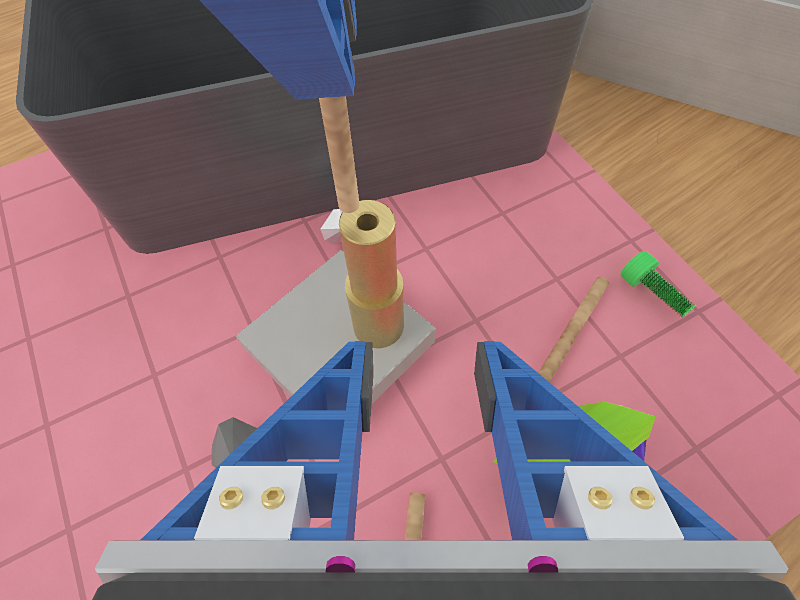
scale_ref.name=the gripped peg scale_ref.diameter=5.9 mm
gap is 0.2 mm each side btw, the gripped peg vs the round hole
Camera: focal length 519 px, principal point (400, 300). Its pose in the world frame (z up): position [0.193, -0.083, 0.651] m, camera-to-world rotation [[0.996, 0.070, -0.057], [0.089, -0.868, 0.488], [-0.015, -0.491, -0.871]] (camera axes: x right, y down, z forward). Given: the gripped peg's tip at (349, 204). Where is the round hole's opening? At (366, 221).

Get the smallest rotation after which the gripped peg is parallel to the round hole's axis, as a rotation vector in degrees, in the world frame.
[0, 0, 0]
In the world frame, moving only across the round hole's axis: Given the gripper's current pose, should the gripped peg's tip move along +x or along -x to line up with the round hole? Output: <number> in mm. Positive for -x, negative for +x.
-4
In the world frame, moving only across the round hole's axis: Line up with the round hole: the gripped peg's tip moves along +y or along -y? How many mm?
+y, 1 mm
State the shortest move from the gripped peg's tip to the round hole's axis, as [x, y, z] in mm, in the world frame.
[4.4, 0.6, 0.0]
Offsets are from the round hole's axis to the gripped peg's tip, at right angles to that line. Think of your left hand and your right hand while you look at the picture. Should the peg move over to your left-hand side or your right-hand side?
It should move over to the right-hand side.
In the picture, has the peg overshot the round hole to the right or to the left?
It has overshot to the left.
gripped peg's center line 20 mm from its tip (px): (340, 151)
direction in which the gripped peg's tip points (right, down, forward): [0.01, 0.49, 0.87]
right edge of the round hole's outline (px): (377, 219)
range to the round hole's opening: 15.4 cm
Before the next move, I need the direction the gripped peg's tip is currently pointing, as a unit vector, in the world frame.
[0.00, 0.00, -1.00]
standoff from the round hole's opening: 8 mm
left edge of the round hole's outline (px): (356, 222)
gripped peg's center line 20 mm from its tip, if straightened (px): (340, 151)
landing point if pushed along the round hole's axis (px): (351, 221)
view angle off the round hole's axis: 38 degrees
